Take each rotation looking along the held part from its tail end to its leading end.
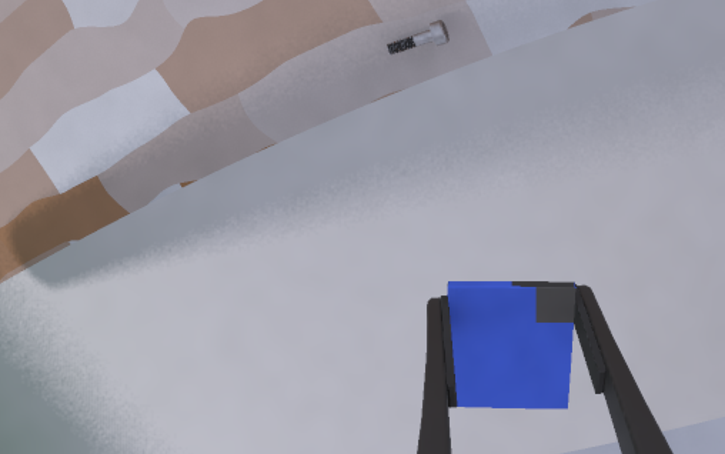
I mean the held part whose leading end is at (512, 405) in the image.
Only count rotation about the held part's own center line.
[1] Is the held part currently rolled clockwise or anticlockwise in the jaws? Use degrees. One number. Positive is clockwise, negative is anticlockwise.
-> 9.0
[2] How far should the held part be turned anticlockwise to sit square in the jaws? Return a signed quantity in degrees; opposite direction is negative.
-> 9.0
